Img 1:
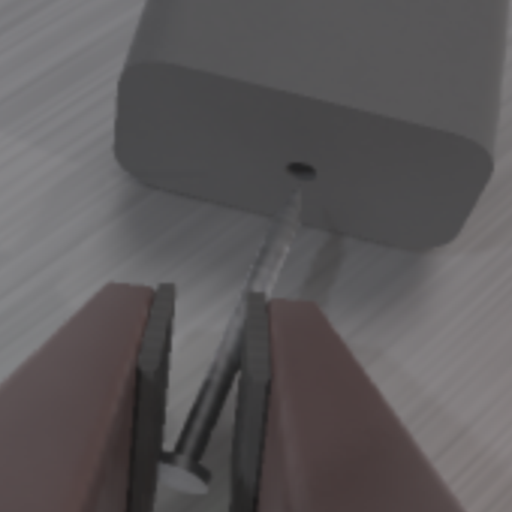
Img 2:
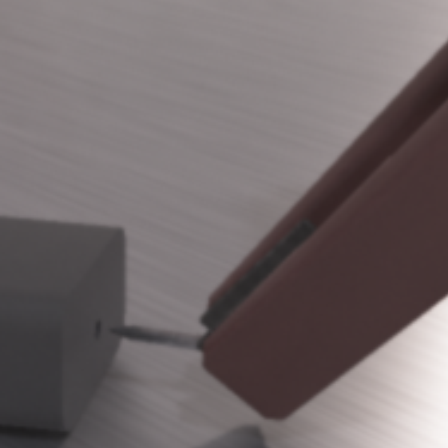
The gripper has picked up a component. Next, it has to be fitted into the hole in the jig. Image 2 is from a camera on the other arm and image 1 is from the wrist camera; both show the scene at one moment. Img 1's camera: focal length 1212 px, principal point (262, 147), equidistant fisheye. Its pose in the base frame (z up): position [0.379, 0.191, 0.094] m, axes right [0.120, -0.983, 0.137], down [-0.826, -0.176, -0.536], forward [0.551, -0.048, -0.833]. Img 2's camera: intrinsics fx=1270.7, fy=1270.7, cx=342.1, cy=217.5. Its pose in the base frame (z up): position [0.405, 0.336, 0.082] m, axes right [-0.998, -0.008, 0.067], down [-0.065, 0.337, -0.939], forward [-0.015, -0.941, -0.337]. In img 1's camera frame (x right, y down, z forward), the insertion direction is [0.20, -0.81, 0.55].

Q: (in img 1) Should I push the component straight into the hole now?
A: Not yet. Tilt the component's rear end 8.6° to the right, pivoting on its tip. Then guide it straight in.
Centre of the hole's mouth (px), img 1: (301, 172)
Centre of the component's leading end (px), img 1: (300, 186)
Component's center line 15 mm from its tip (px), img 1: (237, 336)
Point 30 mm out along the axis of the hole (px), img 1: (226, 510)
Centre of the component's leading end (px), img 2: (109, 329)
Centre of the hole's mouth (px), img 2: (97, 330)
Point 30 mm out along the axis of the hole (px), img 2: (322, 352)
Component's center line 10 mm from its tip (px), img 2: (180, 339)
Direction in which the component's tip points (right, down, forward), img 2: [-0.97, -0.12, 0.21]
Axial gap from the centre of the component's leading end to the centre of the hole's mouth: 2 mm
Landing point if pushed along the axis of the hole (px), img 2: (98, 328)
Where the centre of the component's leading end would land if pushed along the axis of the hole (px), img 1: (303, 171)
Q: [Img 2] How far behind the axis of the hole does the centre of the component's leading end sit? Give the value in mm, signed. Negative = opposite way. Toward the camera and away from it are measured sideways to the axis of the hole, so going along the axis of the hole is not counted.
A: 0
